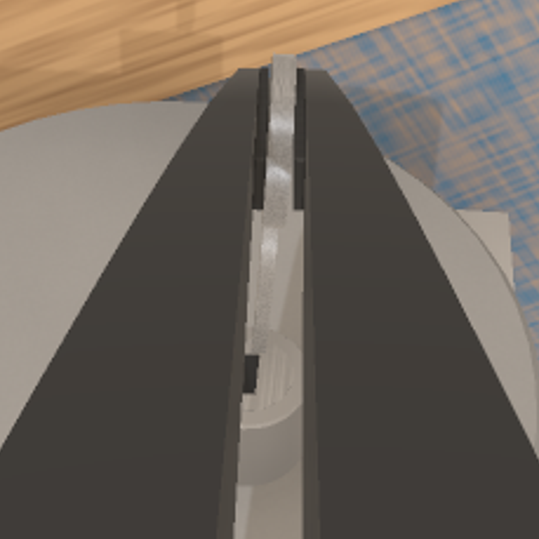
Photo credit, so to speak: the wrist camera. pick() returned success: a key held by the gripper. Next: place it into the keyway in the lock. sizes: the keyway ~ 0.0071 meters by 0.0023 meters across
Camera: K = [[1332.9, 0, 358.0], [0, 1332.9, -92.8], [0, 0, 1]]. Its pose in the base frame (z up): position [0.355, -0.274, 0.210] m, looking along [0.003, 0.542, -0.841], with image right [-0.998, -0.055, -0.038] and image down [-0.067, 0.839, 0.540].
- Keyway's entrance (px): (249, 374)
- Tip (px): (259, 347)
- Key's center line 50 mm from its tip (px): (283, 84)
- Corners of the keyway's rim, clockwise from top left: (244, 353), (260, 354), (255, 395), (239, 394)
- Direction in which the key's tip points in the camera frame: [-0.10, 0.86, 0.50]
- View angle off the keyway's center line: 38 degrees
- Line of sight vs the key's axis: 41 degrees
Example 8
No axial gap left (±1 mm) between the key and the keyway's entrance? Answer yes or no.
Yes
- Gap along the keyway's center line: 0.2 mm
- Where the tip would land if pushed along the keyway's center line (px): (259, 348)
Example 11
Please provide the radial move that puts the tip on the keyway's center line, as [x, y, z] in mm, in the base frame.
[0.9, 0.0, 4.7]
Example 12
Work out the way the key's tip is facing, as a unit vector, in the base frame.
[0.05, 1.00, 0.05]
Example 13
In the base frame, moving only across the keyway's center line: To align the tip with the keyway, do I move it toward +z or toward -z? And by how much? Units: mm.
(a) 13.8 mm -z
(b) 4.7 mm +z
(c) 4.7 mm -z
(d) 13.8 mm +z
b
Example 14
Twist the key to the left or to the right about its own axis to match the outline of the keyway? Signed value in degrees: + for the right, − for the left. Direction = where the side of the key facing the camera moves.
-4
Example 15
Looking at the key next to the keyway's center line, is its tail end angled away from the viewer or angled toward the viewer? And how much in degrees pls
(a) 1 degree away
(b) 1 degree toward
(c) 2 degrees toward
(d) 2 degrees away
d
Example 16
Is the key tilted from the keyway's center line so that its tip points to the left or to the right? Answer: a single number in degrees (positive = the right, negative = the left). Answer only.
-3
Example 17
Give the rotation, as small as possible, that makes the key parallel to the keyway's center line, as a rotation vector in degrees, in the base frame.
[-3, 0, 3]
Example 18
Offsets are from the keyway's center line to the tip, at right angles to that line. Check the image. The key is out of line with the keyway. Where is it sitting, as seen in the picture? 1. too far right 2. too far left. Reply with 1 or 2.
1
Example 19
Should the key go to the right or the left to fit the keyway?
It should go to the left.
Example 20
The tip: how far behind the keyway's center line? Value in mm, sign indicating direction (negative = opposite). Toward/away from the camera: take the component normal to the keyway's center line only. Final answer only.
4.6
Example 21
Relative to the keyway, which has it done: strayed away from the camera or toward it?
away
